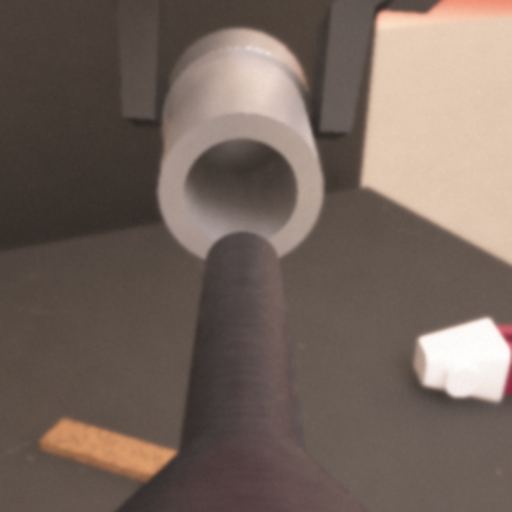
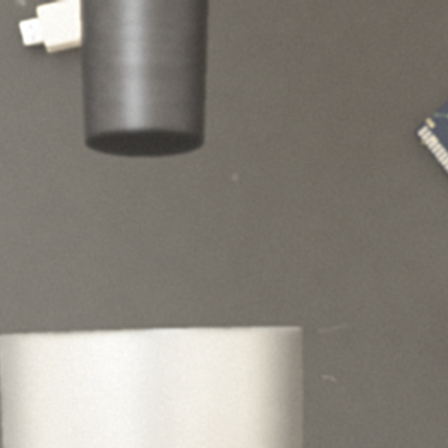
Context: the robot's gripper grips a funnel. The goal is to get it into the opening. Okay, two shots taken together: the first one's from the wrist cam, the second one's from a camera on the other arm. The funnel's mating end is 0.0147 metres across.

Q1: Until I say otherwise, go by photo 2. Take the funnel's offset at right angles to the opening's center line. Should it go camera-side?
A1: Yes.

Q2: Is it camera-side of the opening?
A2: No.
